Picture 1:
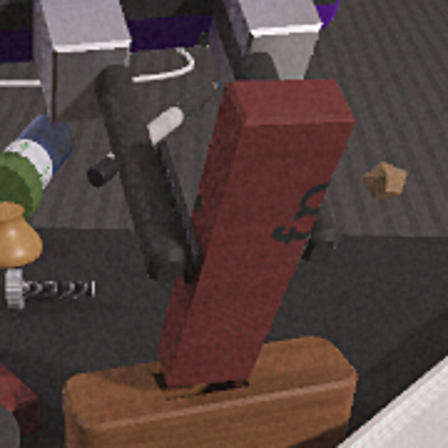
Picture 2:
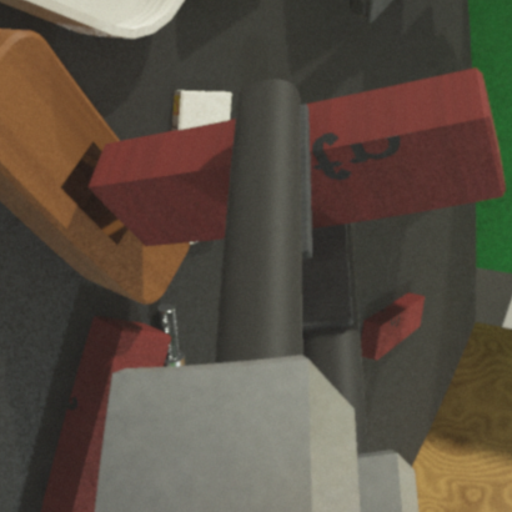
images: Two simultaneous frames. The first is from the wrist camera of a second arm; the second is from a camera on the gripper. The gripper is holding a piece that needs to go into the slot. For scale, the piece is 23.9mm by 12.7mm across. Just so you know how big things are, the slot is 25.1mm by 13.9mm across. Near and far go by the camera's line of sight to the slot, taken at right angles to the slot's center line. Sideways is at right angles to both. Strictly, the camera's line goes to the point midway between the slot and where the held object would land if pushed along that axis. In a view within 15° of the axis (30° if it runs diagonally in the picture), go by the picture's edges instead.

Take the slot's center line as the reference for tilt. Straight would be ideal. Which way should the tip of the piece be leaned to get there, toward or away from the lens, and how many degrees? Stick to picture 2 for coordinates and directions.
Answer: Away from the lens, 5°
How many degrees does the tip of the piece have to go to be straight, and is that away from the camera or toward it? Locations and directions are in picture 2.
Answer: 5°, away from the camera
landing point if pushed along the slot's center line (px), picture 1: [201, 382]
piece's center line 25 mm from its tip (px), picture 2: [213, 184]
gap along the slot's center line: 0.0050 m
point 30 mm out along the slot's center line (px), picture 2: [200, 224]
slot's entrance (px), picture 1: [200, 379]
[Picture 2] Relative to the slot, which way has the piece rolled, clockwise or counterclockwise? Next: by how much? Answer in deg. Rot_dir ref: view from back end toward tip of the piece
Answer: 1° clockwise
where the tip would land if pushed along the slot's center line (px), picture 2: [108, 192]
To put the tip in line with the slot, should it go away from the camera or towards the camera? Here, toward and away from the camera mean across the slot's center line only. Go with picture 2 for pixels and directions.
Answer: towards
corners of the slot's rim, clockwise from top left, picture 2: [93, 140], [144, 202], [117, 245], [60, 187]
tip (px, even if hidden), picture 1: [202, 367]
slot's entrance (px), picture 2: [105, 195]
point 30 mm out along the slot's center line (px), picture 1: [206, 284]
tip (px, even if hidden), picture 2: [122, 197]
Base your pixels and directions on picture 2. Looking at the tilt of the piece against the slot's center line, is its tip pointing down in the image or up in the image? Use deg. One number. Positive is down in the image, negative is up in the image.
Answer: 19
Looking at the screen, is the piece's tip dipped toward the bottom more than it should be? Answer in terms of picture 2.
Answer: Yes
